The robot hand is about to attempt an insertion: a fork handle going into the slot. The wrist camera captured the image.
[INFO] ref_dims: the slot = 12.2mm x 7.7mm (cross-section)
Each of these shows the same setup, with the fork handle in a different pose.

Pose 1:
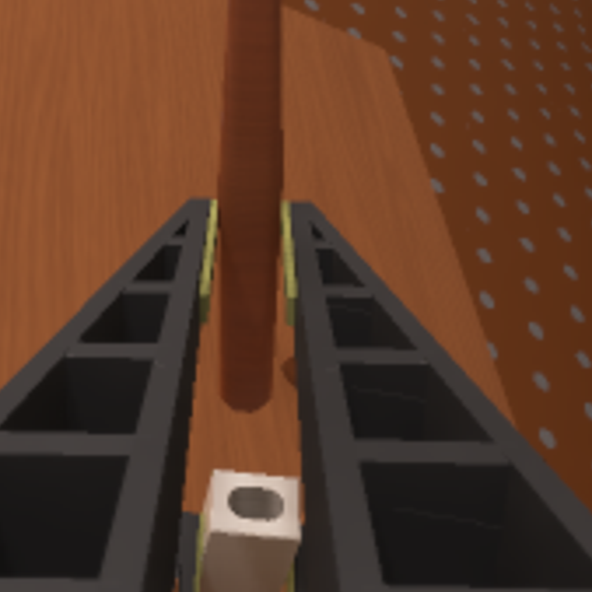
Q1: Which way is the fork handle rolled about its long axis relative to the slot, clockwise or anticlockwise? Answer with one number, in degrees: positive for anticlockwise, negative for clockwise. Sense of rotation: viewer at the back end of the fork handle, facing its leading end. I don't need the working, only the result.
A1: 0
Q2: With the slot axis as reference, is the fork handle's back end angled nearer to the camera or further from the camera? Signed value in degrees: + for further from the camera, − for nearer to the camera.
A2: -2
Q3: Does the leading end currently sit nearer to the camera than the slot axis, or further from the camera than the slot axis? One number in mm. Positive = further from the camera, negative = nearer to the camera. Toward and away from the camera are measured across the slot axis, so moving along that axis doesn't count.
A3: 9.4
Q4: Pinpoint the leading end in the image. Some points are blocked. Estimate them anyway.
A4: (245, 404)
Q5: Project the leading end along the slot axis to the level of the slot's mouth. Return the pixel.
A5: (231, 455)

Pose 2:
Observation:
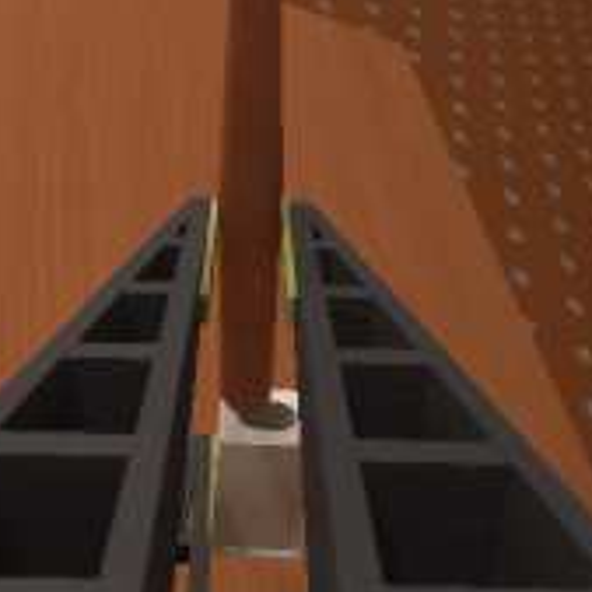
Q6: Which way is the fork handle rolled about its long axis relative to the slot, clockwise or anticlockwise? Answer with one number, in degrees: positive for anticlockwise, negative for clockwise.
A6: 0
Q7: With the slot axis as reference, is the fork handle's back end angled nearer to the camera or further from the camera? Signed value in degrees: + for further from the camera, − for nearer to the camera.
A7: -4
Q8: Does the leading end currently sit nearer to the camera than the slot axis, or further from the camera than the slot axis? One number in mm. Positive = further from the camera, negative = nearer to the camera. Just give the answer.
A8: 1.6
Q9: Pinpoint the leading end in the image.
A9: (245, 404)
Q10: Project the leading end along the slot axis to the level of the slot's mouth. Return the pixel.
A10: (245, 406)
